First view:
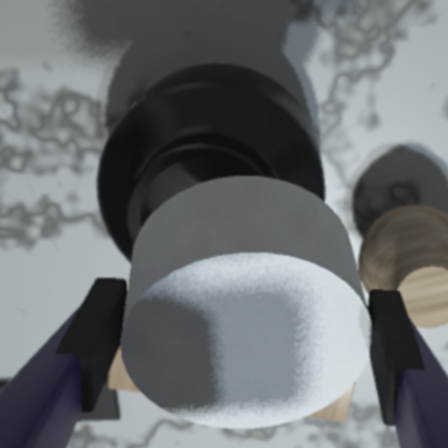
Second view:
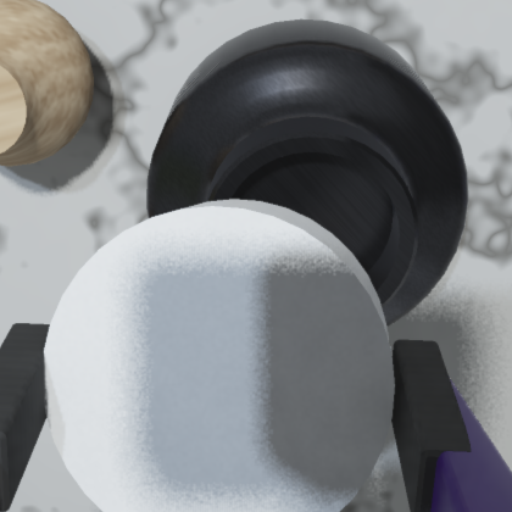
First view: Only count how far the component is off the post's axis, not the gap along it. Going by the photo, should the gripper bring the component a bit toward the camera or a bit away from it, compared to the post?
A bit away from the camera, 6.0 mm.

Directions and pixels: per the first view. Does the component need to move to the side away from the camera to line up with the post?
Yes

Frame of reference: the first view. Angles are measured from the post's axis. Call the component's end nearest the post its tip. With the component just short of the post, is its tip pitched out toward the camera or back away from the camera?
Out toward the camera

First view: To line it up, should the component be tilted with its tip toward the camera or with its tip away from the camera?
Tilt it 15° with its tip away from the camera.

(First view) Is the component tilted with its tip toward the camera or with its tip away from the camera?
It's tilted 15° with its tip toward the camera.

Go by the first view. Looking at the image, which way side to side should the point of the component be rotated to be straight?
Right

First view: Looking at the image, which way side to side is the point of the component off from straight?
Left

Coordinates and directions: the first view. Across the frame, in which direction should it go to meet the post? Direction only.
left

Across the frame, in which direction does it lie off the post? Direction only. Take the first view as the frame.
right
